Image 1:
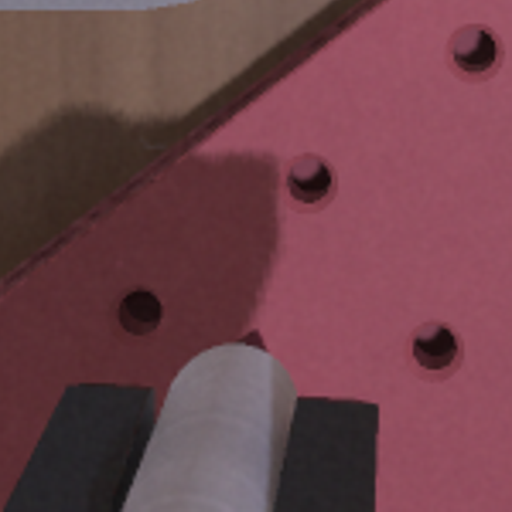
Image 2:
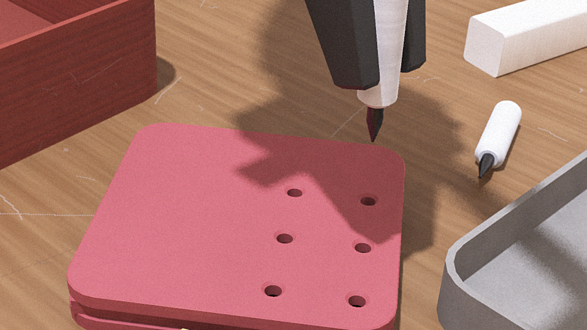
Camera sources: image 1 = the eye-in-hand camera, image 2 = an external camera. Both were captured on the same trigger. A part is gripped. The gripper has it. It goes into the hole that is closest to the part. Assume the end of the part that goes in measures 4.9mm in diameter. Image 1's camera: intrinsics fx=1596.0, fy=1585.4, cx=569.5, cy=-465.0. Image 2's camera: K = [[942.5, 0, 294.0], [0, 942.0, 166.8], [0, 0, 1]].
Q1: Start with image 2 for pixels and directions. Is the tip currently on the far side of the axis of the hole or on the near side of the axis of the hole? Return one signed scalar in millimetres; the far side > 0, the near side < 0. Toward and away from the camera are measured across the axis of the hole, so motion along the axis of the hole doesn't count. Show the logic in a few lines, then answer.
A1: Image 2: tip at (372, 141), hole at (363, 245)
Image 1: tip at (255, 333), hole at (308, 183)
Let g be the gap along the axis, d the offset away from image 2's camera, and s the offset to the right in image 2
s ≈ -0.8 mm
In image 2 it looks 30.5 mm out along the axis: 0.78 g + 0.63 d = 30.5
In image 1 it looks 0.2 mm across the axis (right is positive): -0.54 d - 0.84 s = 0.2
Solving: g = 38.4 mm, d = 0.9 mm
=> 0.9

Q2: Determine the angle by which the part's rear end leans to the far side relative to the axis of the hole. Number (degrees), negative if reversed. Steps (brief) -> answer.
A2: Tip at (372, 141)
30 mm back along its center line: (381, 51)
If it were straight, that would be at (382, 50)
The difference has a component of 1.4 px to the near side
At about 1.68 px/mm, that's 1.4 / 1.68 = 0.8 mm
Its rear end leans asin(0.8 / 30) = 2° that way, so its tip points to the far side
=> -2
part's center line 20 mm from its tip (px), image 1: (225, 435)
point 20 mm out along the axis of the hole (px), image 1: (285, 247)
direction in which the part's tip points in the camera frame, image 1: [-0.07, 0.07, 0.99]
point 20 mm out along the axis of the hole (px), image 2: (369, 194)
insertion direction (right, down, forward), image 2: [-0.05, 0.82, 0.57]
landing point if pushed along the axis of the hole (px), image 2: (360, 243)
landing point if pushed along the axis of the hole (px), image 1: (305, 193)
